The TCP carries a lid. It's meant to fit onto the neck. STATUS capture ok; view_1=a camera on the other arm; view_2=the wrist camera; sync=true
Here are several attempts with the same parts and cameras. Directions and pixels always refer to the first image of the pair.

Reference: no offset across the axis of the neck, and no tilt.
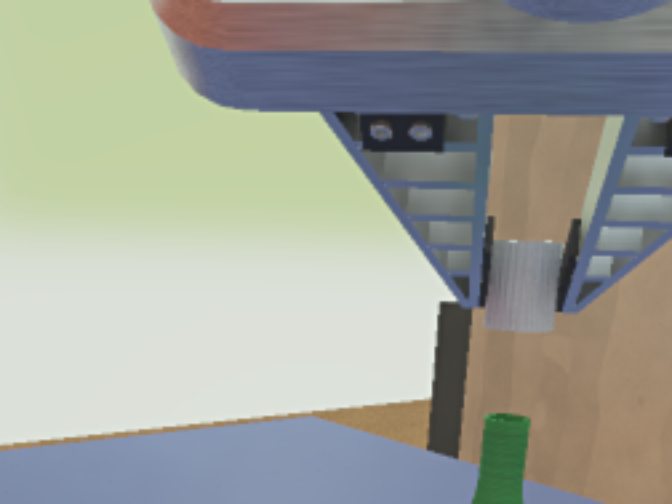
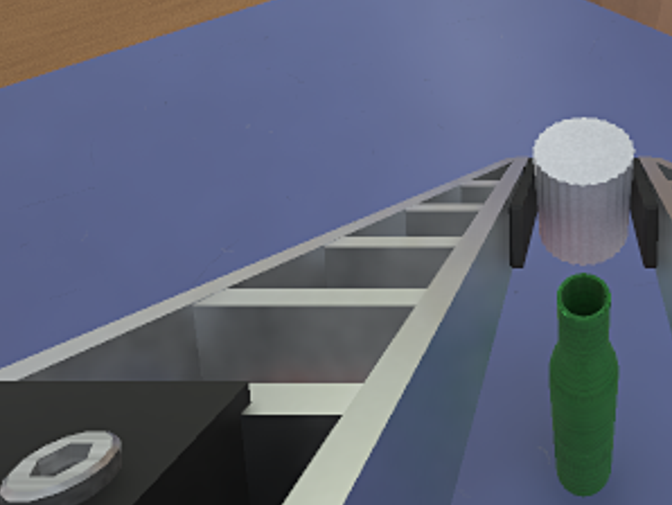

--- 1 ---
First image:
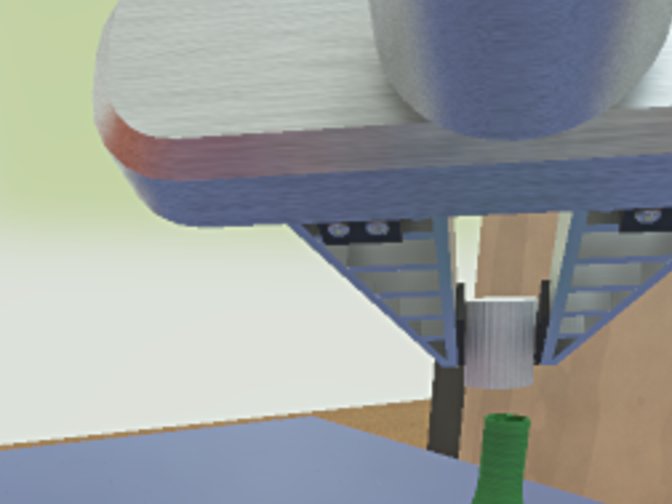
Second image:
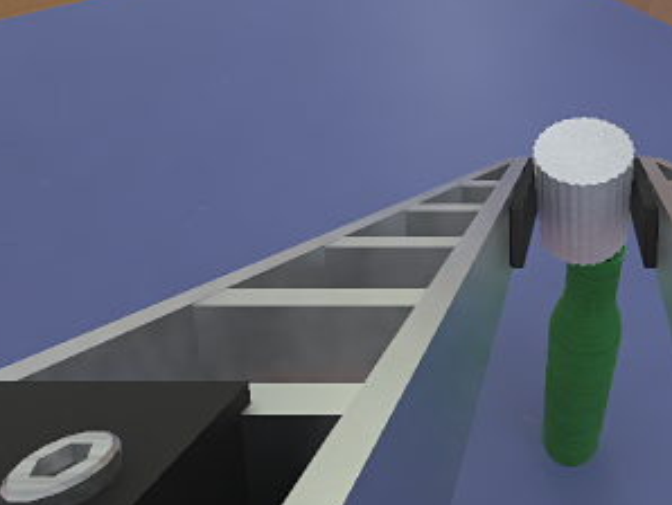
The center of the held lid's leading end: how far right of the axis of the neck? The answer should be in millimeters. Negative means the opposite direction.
-4.0

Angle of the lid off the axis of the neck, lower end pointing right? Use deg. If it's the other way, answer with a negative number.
4

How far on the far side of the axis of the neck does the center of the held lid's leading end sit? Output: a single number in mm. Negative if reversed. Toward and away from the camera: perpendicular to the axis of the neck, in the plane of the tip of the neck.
-4.5
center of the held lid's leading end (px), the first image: [498, 383]
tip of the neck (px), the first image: [507, 417]
